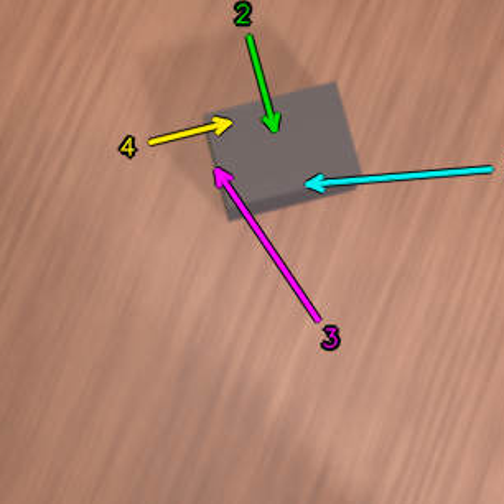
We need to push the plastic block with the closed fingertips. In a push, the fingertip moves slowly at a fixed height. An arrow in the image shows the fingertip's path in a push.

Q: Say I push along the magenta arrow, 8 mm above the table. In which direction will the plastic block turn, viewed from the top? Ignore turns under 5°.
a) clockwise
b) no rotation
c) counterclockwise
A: a
